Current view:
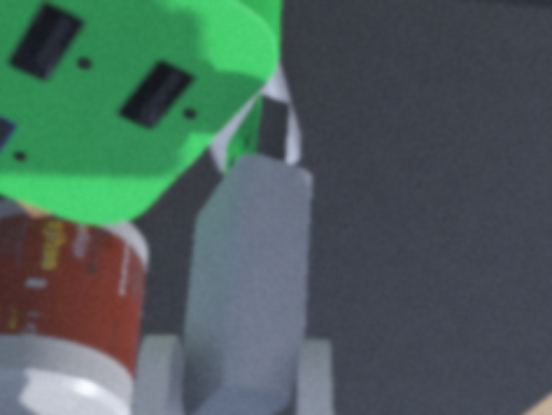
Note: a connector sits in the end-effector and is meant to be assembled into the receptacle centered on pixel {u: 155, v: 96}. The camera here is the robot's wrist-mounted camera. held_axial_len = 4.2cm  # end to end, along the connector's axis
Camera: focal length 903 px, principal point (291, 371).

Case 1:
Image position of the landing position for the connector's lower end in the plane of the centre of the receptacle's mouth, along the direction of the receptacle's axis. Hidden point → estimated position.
(258, 107)

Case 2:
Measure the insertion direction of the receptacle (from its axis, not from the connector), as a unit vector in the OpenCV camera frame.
[0.02, -0.90, 0.44]

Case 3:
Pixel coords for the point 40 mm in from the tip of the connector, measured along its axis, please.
(236, 393)

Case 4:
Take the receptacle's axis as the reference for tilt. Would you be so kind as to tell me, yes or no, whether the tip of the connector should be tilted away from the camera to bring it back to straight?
Yes

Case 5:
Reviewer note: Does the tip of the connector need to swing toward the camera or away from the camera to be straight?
The tip needs to swing 2.2° away from the camera.

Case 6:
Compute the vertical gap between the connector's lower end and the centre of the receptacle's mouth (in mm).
2.8 mm

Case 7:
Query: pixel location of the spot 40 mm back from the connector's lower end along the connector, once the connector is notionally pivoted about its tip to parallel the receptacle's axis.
(245, 389)

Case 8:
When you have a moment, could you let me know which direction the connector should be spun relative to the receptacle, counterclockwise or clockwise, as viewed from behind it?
Clockwise

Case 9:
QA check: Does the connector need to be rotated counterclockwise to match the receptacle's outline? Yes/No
No

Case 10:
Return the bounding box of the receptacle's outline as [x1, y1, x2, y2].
[116, 59, 195, 129]

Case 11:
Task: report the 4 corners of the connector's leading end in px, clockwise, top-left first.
(259, 91), (291, 102), (255, 152), (226, 143)

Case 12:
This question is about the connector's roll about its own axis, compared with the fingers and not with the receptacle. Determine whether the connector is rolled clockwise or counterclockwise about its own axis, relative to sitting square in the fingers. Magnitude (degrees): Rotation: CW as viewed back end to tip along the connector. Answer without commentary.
Clockwise, 24.1 degrees

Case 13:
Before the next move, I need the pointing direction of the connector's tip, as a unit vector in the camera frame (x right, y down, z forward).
[0.05, -0.91, 0.41]

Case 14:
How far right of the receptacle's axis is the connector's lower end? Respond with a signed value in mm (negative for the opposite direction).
14.1

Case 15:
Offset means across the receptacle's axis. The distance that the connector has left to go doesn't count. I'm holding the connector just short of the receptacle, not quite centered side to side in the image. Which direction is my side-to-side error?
Rightward.

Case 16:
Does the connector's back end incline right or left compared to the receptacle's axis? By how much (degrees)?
Left, 1.3 degrees

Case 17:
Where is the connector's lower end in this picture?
(257, 123)

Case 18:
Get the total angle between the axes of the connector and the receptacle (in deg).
2.6 degrees
